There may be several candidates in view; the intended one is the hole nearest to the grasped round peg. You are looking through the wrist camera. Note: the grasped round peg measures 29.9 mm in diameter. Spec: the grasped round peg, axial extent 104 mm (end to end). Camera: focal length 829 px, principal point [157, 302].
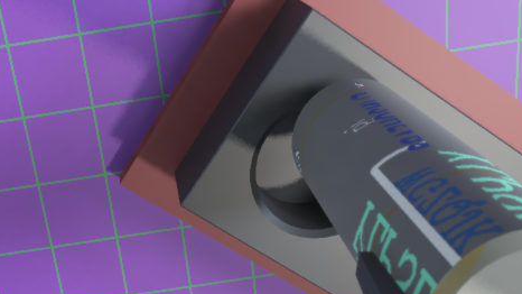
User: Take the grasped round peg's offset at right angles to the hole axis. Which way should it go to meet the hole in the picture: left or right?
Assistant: Left
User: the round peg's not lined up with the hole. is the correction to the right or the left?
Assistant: to the left
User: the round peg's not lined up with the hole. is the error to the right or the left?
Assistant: to the right
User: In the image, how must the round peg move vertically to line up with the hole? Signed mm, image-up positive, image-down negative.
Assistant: -10.5 mm
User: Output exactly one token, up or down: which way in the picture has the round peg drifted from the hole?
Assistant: up
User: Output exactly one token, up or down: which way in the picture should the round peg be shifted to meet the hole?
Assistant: down
